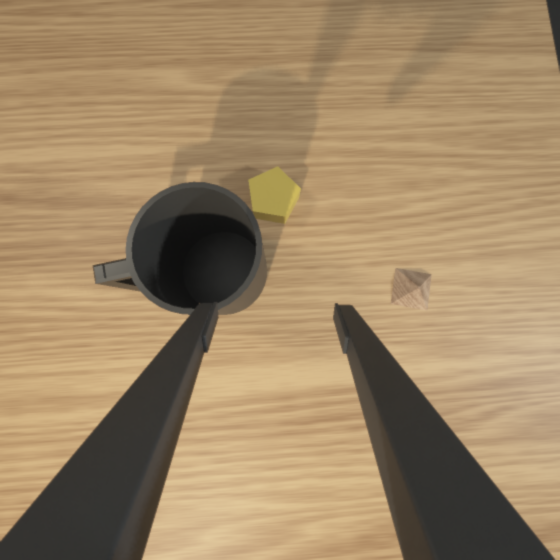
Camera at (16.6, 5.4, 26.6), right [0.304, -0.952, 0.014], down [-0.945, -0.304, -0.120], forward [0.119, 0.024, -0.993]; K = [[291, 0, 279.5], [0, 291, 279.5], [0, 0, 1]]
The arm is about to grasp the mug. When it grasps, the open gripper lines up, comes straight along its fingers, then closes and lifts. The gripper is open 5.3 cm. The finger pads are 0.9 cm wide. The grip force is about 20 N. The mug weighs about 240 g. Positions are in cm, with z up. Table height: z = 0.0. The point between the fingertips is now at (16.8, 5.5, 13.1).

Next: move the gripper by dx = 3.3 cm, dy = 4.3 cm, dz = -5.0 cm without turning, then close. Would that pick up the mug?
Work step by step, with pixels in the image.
Open fingertips: (187, 242) and (269, 243)
Their height above the table: 8.1 cm
Way in: clear.
The fingers overlap it by 2.4 cm from their tips.
Width at the pads: 0.4 cm
Once gripped, the pads press on it about 10° from head-on.
Weight: about 240 g
Center of mass: (206, 265)
The pads can hold that.
Answer: Yes.

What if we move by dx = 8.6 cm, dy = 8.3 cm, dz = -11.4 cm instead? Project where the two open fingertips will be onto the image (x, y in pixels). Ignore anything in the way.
(186, 190) and (246, 191)

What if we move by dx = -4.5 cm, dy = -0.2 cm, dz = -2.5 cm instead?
(203, 394) and (304, 395)

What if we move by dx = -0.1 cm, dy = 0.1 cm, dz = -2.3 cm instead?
(224, 311) and (323, 312)

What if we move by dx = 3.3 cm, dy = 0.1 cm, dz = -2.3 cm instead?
(243, 252) and (339, 253)

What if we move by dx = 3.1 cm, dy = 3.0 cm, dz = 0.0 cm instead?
(178, 227) and (290, 228)

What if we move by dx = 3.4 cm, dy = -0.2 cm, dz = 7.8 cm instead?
(209, 149) and (463, 153)

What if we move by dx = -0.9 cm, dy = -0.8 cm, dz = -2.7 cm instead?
(237, 330) and (333, 331)

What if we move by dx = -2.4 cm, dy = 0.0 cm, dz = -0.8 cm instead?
(204, 357) and (316, 358)
